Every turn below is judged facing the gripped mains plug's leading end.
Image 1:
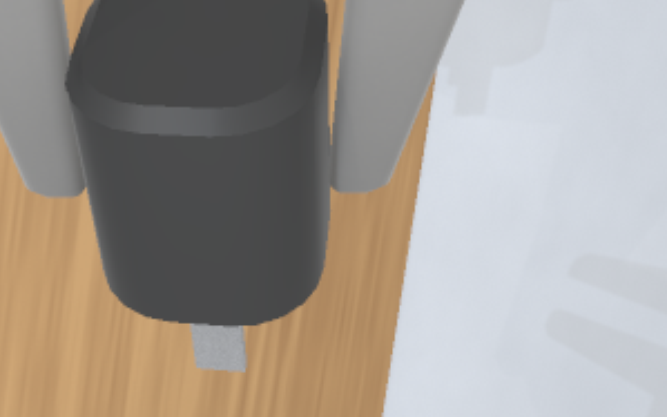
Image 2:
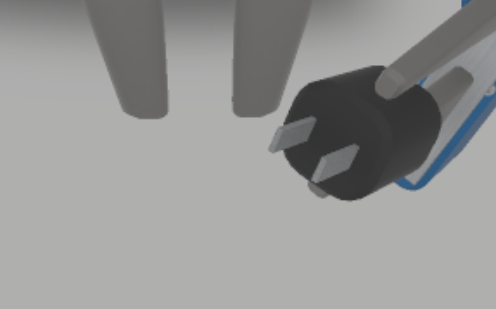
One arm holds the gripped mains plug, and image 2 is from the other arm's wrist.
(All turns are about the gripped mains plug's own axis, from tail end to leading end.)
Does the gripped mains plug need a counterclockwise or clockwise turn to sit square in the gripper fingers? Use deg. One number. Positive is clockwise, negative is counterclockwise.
+9

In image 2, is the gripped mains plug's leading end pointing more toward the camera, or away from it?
toward

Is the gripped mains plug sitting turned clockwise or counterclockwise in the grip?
counterclockwise
